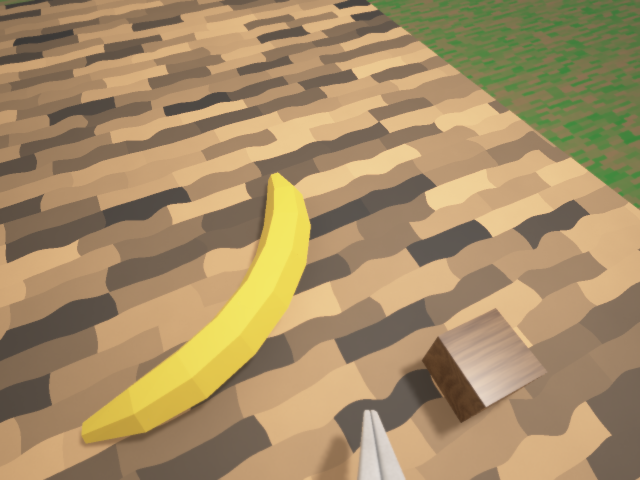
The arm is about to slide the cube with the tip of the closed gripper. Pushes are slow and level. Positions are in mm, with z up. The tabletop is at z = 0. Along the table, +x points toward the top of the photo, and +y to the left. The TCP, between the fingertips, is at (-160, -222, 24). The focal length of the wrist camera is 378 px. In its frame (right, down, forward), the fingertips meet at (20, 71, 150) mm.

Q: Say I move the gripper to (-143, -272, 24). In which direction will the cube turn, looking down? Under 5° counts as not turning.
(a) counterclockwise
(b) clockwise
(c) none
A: a

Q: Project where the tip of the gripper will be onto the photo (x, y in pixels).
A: (484, 375)
